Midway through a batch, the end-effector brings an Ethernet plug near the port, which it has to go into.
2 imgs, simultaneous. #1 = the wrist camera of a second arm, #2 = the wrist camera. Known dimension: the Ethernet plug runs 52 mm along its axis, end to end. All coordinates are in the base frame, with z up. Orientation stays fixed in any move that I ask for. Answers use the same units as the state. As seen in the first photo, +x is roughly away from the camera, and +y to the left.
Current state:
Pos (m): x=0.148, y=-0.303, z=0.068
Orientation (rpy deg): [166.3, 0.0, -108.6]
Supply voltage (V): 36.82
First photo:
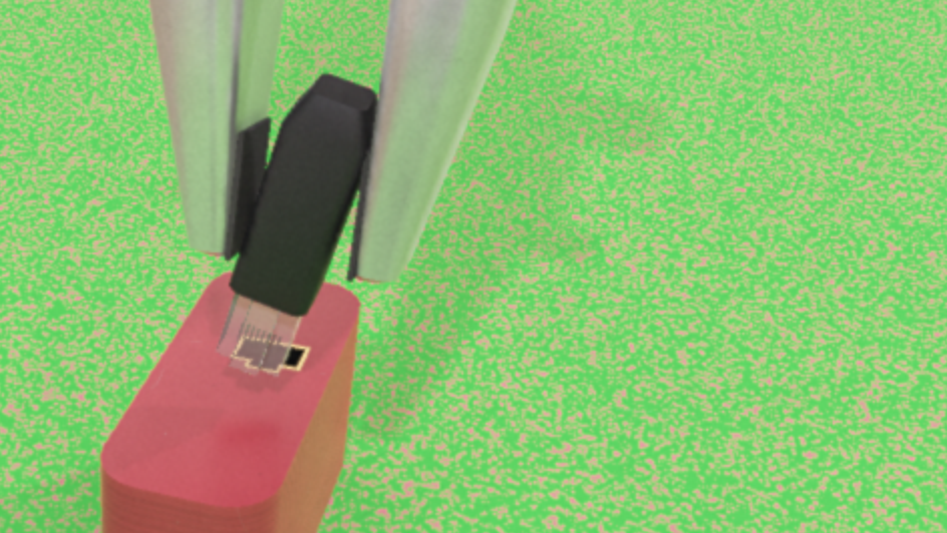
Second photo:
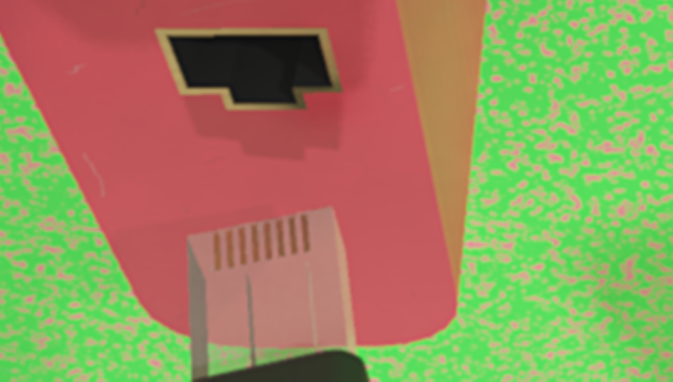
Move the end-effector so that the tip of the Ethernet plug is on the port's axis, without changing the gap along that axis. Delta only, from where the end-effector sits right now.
x=0.013, y=-0.005, z=0.000
